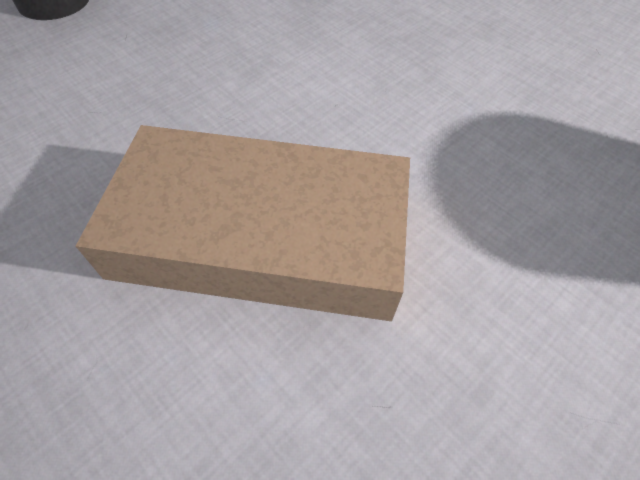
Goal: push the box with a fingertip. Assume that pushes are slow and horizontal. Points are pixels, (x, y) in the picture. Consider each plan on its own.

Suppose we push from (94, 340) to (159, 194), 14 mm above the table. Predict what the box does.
It slides, and turns clockwise by about 30° (seen from above).

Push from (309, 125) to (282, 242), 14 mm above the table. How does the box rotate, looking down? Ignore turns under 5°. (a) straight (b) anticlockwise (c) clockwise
c

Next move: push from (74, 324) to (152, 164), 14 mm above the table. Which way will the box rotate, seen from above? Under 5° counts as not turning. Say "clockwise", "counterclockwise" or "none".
clockwise

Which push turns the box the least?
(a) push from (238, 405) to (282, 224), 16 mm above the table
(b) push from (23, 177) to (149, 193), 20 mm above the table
(b)

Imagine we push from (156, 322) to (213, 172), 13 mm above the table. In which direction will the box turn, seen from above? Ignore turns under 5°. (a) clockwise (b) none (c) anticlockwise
a

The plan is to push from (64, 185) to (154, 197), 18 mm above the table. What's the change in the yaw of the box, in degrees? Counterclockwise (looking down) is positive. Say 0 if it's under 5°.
0
